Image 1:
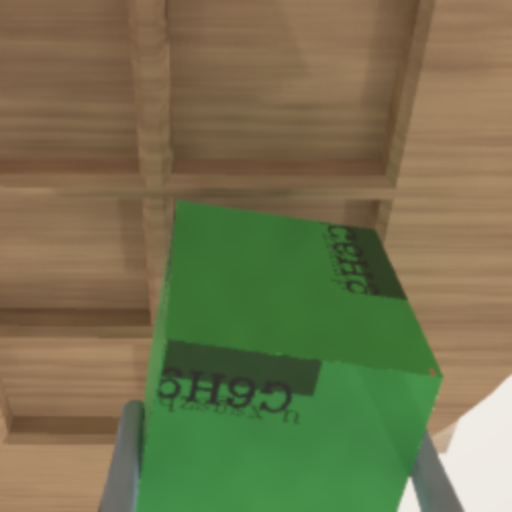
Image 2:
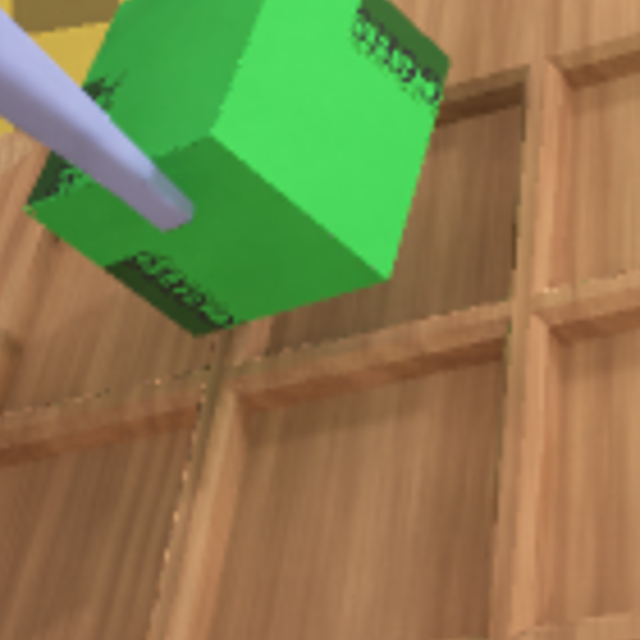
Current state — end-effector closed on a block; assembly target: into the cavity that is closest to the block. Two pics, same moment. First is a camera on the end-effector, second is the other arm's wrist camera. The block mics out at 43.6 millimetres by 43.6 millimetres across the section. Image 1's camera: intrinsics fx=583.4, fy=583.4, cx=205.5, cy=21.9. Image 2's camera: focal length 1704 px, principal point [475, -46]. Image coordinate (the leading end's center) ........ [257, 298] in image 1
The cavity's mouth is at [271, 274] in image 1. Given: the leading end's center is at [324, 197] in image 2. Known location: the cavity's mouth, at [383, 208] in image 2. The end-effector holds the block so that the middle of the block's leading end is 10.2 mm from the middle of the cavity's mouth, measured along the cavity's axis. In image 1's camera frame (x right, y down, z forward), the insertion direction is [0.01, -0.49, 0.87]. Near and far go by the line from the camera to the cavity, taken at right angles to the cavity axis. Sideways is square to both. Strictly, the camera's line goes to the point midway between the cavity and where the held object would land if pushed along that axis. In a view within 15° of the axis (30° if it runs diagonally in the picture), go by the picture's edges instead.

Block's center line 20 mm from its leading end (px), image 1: [266, 373]
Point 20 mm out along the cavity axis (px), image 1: [280, 355]
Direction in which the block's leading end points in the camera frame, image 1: [0.00, -0.26, 0.96]
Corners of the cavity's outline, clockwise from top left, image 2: [284, 139], [519, 73], [502, 291], [238, 352]
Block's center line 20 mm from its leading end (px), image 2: [240, 127]
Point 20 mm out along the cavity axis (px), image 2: [327, 132]
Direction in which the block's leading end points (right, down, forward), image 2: [0.63, 0.62, 0.47]
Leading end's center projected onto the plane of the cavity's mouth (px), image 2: [353, 235]
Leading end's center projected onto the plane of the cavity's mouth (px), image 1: [254, 260]

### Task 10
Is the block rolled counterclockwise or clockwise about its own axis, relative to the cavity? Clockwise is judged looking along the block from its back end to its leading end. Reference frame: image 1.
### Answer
Clockwise

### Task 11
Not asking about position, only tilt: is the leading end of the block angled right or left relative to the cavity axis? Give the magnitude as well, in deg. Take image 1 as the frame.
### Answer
2° left

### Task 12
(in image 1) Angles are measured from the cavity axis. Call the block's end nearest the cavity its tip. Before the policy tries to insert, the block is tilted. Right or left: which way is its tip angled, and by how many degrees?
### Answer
Left, 2 degrees

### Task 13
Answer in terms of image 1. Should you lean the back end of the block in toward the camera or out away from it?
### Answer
away

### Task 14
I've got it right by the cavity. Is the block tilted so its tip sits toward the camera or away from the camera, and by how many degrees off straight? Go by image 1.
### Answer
Tip away from the camera, 14°

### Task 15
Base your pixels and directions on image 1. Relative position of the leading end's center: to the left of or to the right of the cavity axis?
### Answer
Left

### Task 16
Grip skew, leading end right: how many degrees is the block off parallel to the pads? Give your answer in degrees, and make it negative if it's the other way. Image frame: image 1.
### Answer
0

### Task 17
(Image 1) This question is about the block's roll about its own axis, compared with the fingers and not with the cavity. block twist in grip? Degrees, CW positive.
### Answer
+9°

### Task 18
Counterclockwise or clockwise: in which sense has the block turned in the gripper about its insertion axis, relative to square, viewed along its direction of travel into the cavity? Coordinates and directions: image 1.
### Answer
Clockwise

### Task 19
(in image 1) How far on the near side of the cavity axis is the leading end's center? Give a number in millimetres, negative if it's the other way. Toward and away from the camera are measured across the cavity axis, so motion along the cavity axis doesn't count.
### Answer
5.6

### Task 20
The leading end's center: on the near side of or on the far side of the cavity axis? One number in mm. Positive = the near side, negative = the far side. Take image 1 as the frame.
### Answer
5.6

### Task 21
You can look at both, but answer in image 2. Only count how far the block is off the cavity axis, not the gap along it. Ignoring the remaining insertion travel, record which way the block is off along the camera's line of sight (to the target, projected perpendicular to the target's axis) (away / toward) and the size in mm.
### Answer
Toward, 0.8 mm
